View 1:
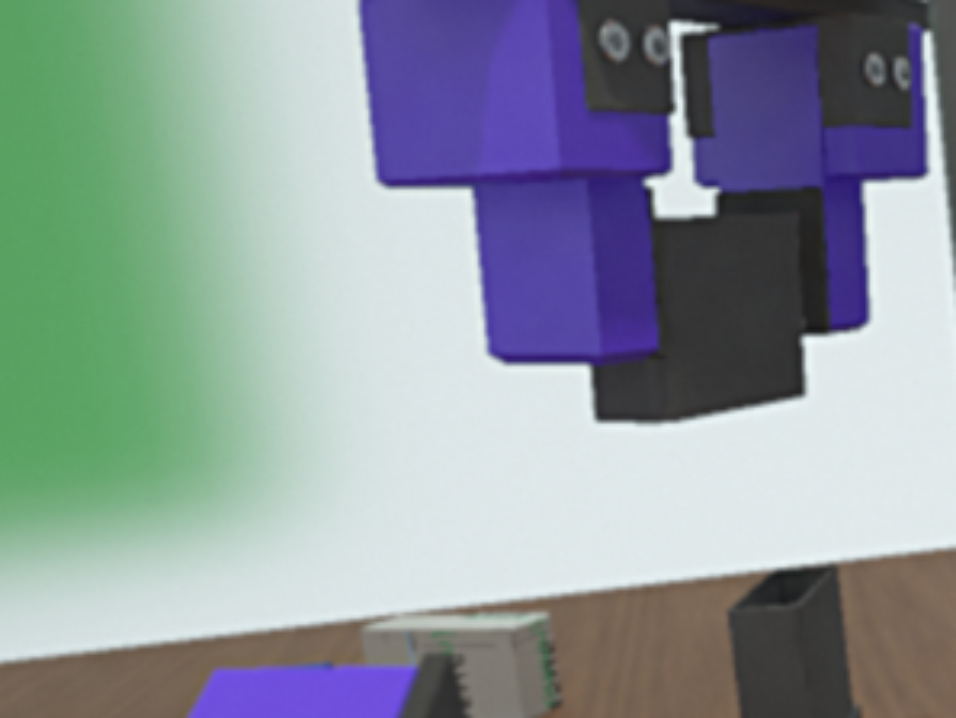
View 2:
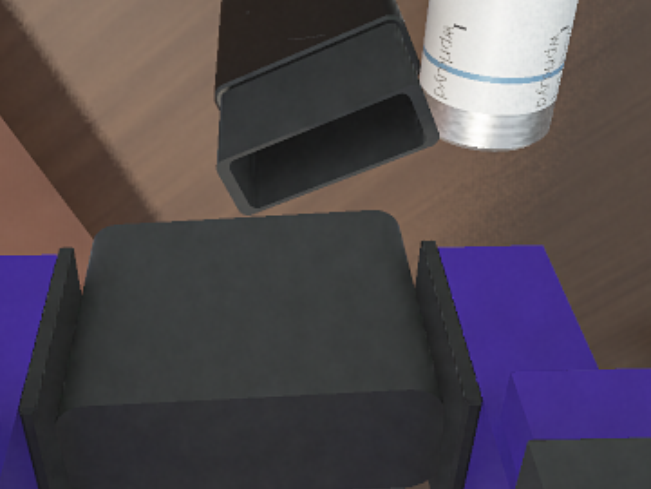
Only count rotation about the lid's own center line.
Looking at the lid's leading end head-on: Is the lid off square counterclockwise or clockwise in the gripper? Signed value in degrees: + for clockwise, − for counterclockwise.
3

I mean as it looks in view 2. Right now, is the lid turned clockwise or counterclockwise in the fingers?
counterclockwise

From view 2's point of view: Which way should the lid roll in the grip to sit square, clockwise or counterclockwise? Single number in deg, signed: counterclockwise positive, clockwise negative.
-3

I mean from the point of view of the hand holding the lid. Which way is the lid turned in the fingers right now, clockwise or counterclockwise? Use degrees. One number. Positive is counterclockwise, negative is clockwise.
3
